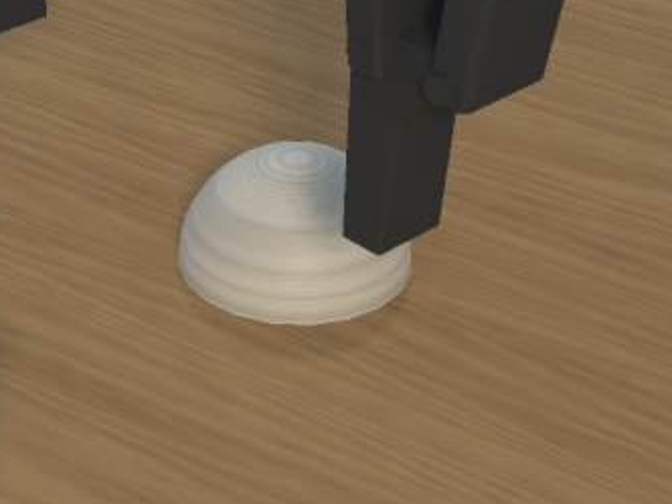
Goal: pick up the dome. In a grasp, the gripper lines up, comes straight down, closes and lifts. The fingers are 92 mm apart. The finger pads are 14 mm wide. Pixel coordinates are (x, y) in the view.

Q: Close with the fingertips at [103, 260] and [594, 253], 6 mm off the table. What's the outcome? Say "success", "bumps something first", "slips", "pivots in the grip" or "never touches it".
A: success
